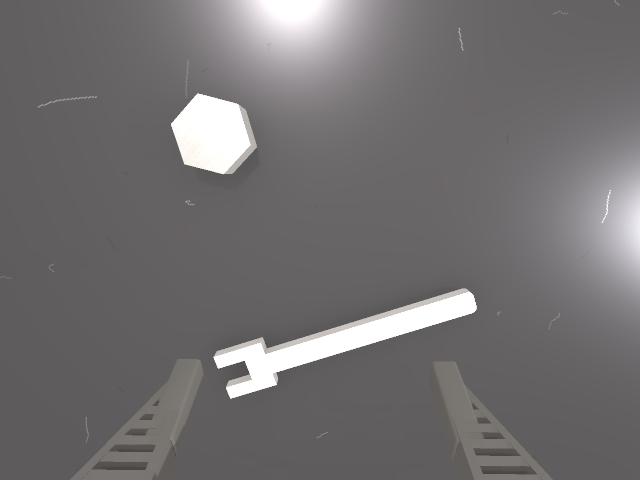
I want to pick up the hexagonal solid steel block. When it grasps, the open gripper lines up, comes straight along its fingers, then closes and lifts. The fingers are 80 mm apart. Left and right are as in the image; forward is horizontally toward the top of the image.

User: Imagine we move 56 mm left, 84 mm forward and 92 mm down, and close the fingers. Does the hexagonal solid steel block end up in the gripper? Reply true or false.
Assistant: true
